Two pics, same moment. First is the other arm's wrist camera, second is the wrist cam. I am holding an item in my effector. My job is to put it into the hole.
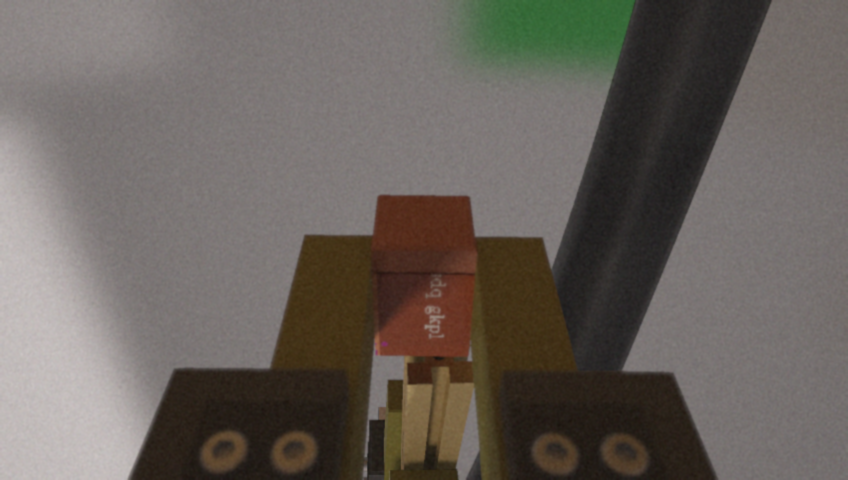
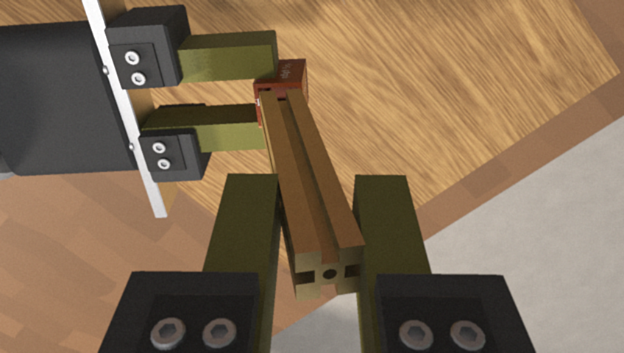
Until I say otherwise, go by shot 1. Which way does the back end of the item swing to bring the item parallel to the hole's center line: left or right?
right
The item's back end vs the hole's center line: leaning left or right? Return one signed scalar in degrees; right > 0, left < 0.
-2
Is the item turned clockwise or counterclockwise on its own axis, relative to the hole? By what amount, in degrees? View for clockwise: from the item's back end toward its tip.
clockwise, 4 deg
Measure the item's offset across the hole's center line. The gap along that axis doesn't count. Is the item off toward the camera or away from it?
away
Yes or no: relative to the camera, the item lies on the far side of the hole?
Yes
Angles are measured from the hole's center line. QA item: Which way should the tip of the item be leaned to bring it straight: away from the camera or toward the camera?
The tip should be leaned 14° away from the camera.
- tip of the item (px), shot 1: [438, 354]
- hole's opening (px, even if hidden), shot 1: [422, 324]
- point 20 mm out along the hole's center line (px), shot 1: [421, 386]
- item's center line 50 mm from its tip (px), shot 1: [428, 442]
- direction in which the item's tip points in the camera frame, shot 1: [0.04, -0.66, -0.75]
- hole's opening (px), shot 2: [279, 105]
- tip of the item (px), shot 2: [281, 109]
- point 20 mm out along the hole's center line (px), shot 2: [273, 130]
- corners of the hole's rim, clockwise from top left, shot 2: [257, 88], [297, 86], [300, 122], [262, 124]
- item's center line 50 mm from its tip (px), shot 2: [305, 190]
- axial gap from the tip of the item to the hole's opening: 11.5 mm
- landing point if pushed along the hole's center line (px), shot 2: [284, 96]
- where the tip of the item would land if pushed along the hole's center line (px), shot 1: [440, 317]
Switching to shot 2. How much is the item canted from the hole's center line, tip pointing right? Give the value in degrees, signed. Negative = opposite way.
-13
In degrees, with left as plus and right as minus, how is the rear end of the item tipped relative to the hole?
-13°
